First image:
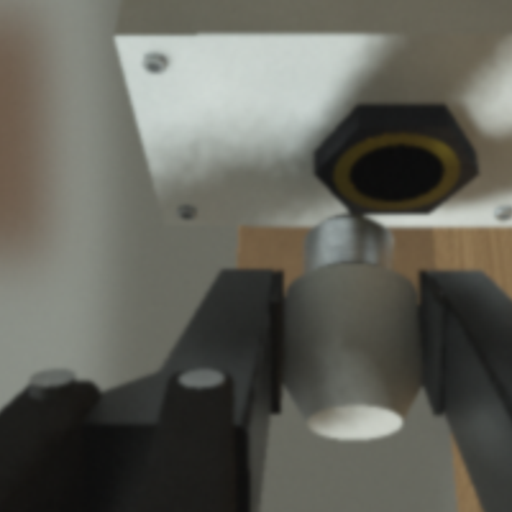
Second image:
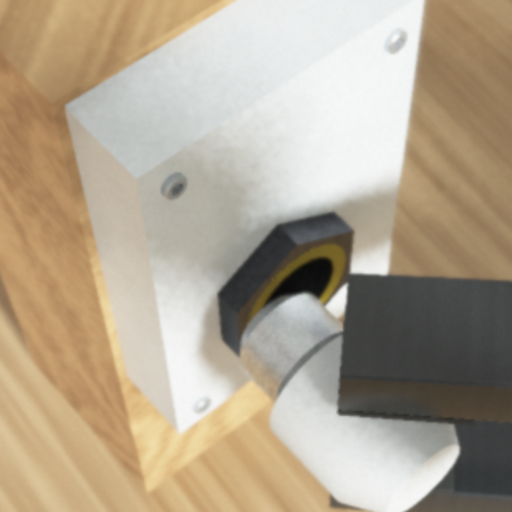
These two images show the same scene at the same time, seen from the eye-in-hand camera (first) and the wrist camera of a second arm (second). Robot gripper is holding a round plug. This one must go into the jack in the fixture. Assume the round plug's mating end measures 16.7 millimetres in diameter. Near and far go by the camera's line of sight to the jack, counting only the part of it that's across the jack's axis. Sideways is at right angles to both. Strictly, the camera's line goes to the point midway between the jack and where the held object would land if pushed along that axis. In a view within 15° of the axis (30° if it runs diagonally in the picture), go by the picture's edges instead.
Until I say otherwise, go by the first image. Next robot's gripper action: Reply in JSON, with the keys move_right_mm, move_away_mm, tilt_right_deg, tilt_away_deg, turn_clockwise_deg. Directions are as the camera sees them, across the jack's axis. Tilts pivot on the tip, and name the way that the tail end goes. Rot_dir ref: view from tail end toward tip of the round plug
{"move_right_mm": 9.3, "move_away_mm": -9.7, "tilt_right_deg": 0, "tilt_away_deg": 0, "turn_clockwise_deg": 0}
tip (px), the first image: (348,231)
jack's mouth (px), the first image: (396,174)
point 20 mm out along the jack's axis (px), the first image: (404,270)
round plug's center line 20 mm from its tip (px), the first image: (351,328)
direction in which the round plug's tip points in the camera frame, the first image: [0.02, -0.81, 0.58]
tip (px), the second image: (269,323)
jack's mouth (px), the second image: (296,295)
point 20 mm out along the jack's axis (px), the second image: (374,372)
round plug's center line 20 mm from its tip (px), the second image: (350,406)
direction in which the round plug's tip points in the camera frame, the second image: [-0.66, -0.69, 0.31]
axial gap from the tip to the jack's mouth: 5.4 mm
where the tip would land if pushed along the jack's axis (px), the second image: (247,302)
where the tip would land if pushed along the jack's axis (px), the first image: (347,208)
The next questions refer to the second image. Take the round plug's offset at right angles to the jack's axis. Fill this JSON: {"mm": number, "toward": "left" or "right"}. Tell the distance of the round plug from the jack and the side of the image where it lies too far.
{"mm": 6.6, "toward": "left"}
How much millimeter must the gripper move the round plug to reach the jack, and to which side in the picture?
6.6 mm to the right
